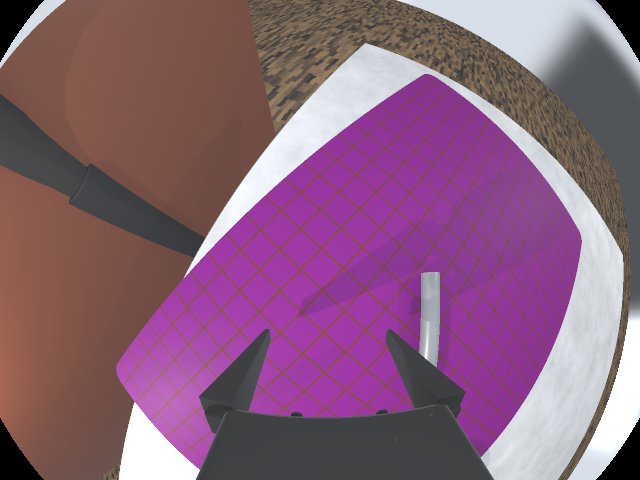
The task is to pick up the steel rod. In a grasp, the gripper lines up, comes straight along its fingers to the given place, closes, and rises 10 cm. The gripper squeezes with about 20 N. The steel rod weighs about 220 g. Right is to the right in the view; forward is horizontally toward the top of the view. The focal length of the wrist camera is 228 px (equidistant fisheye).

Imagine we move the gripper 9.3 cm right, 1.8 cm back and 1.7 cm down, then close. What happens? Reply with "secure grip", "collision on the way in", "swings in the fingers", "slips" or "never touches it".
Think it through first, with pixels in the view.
Open fingertips: (381, 349) and (466, 338)
Their height above the table: 0.6 cm
Way in: clear.
The fingers overlap it by 1.4 cm from their tips.
Width at the pads: 1.7 cm
Once gripped, the pads press on it head-on.
Weight: about 220 g
Center of mass: (429, 331)
The pads can hold that.
Answer: secure grip
